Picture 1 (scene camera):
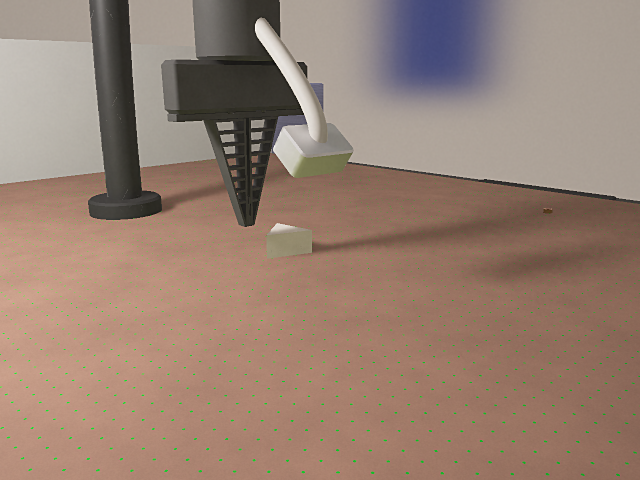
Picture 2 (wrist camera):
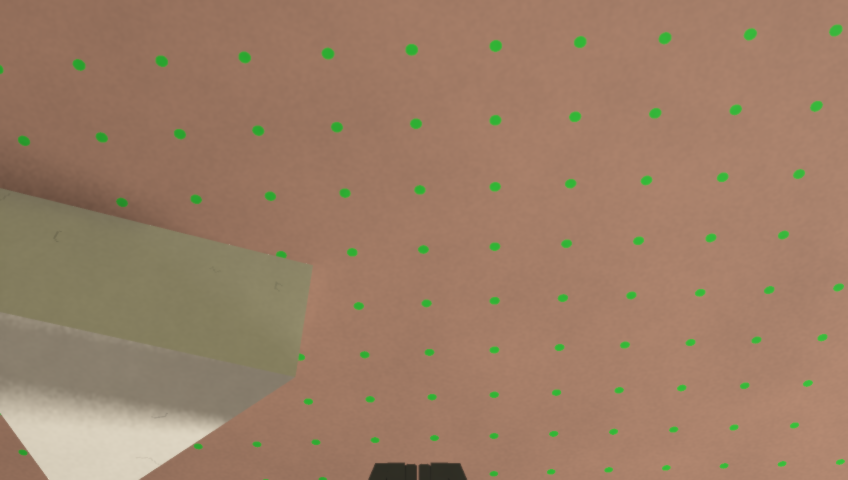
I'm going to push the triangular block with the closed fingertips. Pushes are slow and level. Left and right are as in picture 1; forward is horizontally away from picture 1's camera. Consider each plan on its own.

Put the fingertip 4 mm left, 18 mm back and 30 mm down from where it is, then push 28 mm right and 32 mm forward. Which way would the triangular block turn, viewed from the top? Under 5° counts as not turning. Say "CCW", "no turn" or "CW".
no turn

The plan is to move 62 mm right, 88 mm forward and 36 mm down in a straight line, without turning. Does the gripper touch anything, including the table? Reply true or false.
true

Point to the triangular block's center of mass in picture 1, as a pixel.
(285, 240)

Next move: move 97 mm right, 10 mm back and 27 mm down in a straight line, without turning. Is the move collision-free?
Yes

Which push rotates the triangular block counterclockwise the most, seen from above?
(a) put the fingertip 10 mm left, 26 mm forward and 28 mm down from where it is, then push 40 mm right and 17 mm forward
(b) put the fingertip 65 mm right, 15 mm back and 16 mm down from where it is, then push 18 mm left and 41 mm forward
(b)
